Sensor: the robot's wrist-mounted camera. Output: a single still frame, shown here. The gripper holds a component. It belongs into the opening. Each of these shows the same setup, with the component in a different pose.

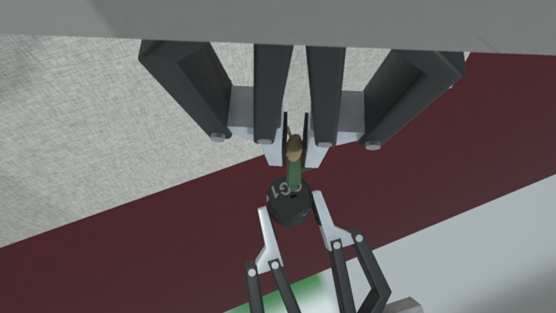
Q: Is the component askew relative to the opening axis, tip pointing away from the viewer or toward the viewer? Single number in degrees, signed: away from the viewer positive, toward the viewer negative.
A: 0.1

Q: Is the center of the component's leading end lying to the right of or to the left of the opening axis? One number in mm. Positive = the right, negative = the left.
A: -0.1
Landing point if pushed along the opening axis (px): (293, 196)

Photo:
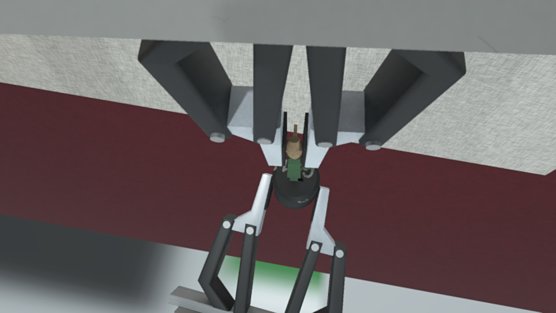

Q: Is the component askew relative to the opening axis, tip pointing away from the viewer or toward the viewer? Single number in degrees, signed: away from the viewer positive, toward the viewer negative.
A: 3.2

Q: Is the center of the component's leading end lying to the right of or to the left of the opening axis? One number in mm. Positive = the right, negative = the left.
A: -3.4
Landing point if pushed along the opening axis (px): (293, 180)

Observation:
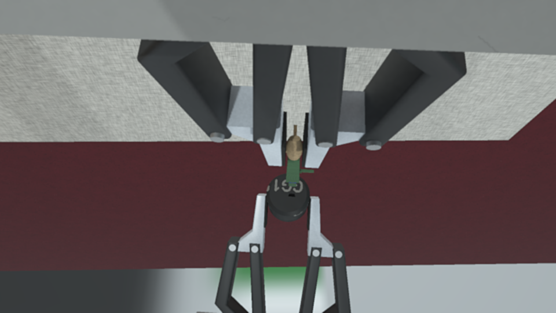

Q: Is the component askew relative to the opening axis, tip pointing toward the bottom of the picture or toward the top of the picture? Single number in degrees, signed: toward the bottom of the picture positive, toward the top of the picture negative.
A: 0.0

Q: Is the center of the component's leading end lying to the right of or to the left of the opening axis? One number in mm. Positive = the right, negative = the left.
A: 0.0
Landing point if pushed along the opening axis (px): (291, 194)

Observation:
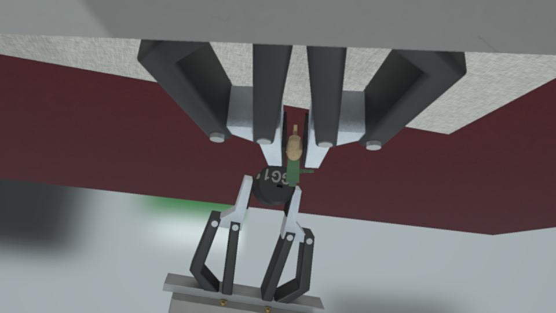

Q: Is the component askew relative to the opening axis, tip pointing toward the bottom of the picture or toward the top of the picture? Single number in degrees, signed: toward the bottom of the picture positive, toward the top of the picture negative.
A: 10.0

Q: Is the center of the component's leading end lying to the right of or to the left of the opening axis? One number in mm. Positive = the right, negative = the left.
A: -0.6
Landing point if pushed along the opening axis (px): (278, 189)
